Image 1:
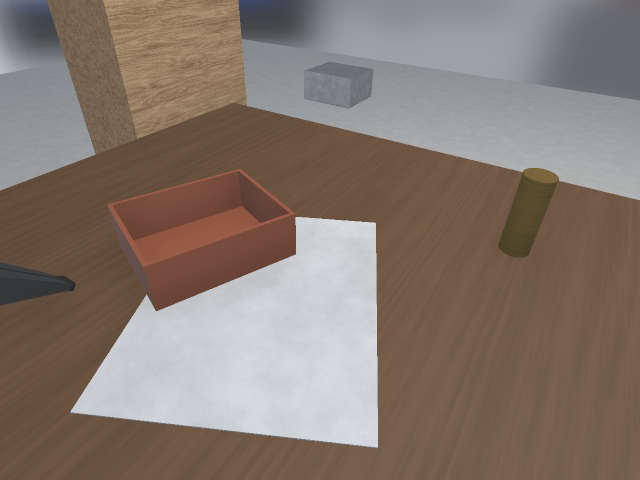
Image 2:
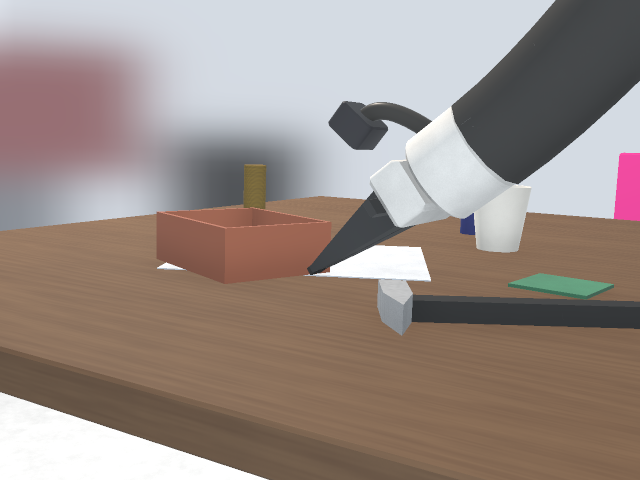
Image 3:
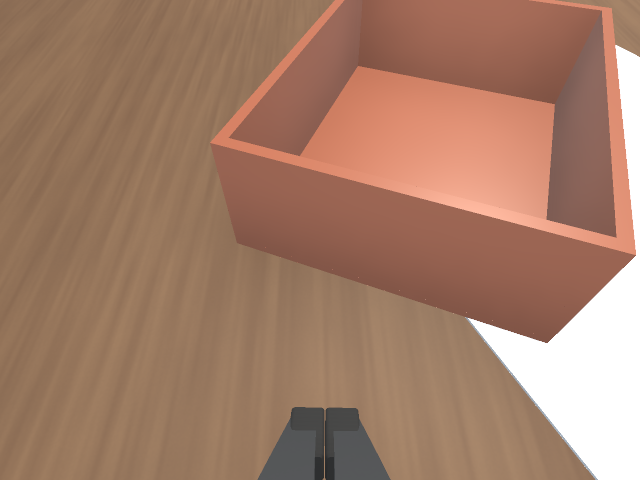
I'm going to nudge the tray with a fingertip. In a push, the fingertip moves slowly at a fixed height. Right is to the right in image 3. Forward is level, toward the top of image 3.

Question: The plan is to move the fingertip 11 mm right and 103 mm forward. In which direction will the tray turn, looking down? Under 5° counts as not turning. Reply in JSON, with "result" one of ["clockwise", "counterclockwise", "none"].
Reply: {"result": "clockwise"}
